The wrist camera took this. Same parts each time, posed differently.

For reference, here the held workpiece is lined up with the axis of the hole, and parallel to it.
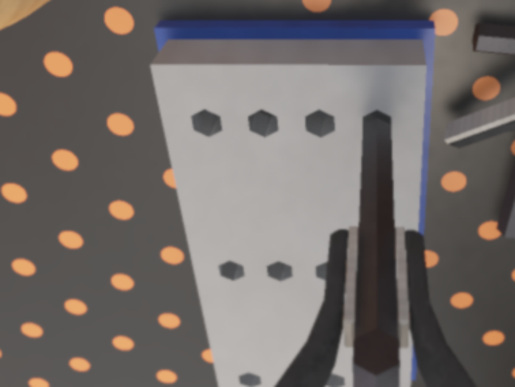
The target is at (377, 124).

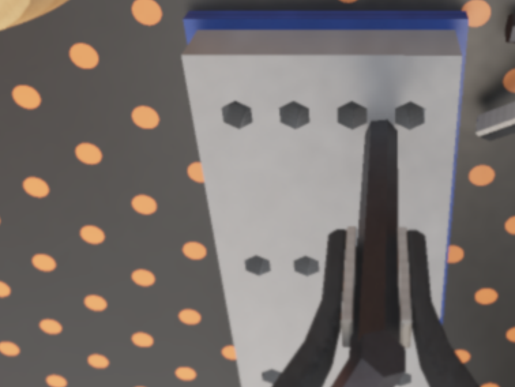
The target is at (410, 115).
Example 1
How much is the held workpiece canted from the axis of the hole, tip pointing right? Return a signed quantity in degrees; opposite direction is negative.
1
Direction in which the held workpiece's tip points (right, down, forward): [0.04, -0.50, 0.86]
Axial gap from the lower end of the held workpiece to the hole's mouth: 2.7 mm

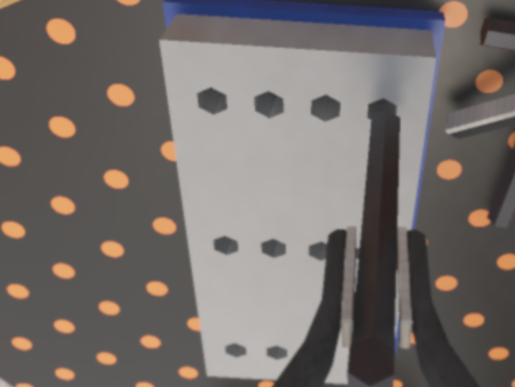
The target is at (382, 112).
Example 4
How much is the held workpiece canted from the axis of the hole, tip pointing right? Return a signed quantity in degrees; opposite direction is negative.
2
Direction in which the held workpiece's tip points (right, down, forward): [0.07, -0.56, 0.82]
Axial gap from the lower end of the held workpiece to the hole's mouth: 6.3 mm

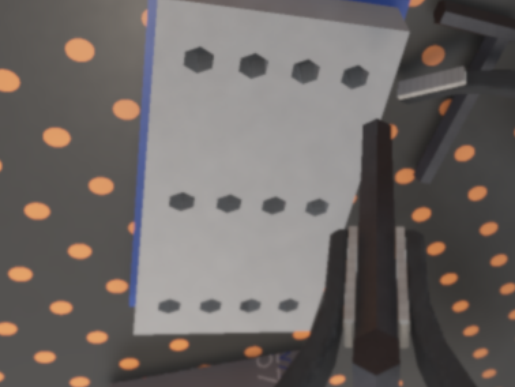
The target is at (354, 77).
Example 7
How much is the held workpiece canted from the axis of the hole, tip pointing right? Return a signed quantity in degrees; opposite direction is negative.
10
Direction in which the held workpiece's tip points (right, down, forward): [0.02, -0.50, 0.86]
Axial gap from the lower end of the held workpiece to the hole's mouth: 28.6 mm

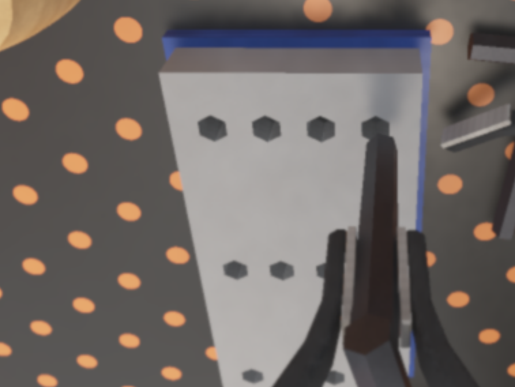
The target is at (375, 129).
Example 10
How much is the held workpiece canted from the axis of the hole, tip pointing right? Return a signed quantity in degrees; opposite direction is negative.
1
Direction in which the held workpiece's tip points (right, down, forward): [0.05, -0.40, 0.92]
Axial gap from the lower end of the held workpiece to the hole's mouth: 8.6 mm

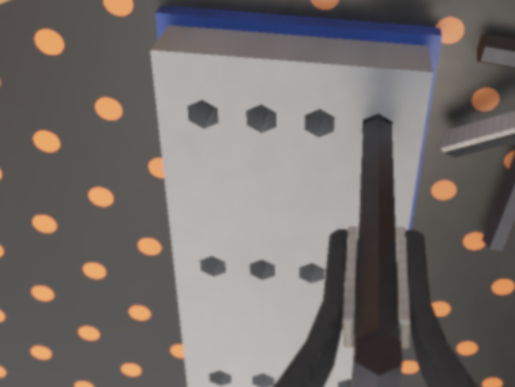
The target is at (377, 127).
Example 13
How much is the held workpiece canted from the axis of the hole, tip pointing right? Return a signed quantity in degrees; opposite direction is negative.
0
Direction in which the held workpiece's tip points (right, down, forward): [0.02, -0.50, 0.86]
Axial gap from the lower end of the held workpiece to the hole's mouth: 1.1 mm

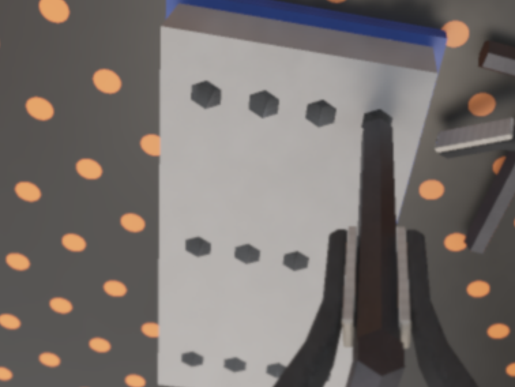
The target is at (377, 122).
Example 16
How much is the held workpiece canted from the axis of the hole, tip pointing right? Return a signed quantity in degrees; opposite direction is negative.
0
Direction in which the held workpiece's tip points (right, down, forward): [0.02, -0.50, 0.86]
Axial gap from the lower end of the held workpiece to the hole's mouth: 4.1 mm
